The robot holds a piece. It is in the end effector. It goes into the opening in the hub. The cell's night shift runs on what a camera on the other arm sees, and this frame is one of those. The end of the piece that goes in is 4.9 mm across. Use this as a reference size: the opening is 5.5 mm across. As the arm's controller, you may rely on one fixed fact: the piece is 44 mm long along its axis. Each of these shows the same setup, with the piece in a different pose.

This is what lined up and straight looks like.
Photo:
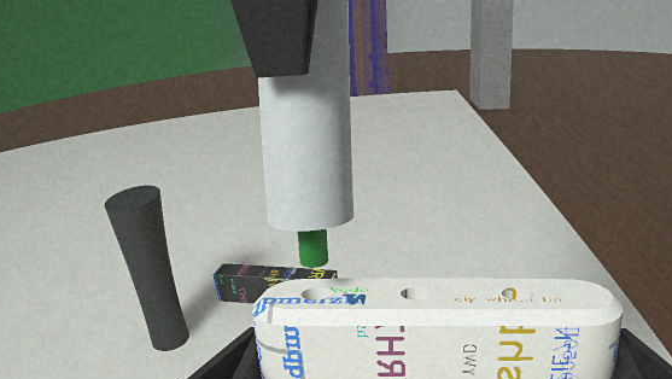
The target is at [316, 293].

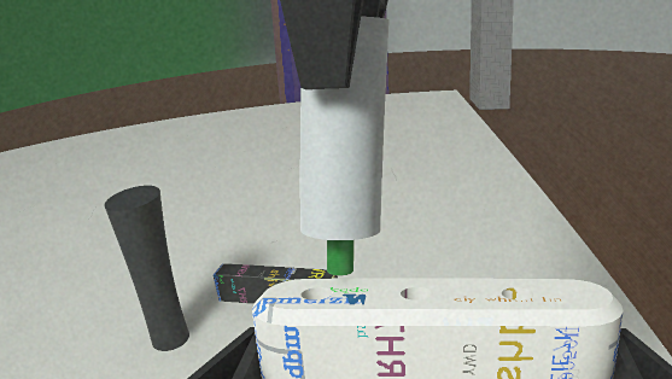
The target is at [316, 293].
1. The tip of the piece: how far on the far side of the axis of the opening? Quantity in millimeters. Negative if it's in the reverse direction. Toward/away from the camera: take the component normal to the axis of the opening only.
+6.3

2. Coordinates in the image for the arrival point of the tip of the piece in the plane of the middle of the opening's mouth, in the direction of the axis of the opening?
[340, 278]

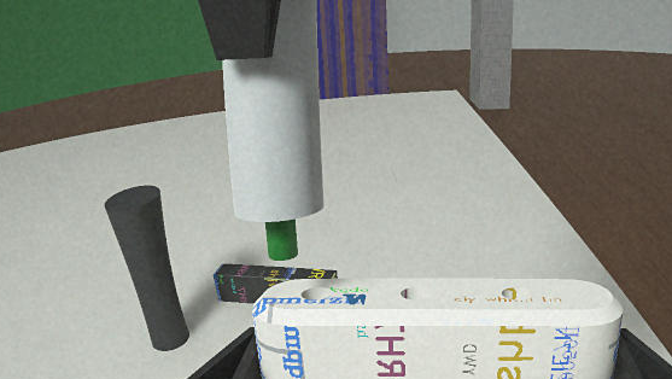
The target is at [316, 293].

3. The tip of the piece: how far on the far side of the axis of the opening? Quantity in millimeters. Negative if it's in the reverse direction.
-3.5

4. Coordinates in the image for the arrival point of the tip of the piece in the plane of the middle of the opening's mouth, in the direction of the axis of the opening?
[288, 304]

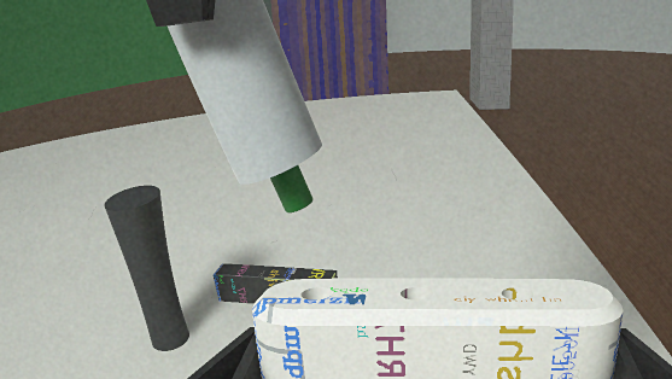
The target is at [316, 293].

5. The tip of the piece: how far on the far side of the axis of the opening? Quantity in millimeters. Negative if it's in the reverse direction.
-2.7

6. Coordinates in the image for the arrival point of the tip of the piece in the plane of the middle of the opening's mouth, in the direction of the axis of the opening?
[307, 300]

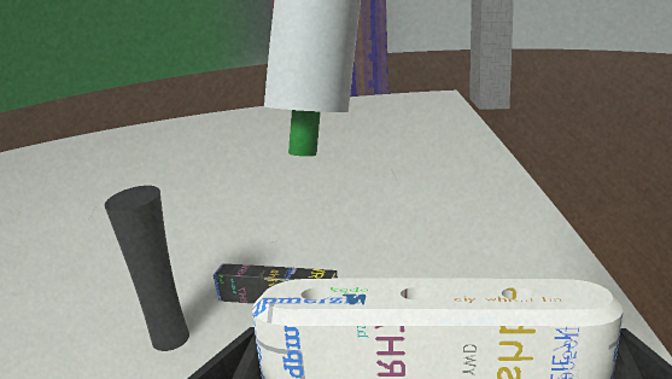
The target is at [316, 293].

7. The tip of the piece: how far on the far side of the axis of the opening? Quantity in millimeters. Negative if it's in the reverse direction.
+6.4

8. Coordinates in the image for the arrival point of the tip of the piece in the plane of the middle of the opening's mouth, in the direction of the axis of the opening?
[311, 280]
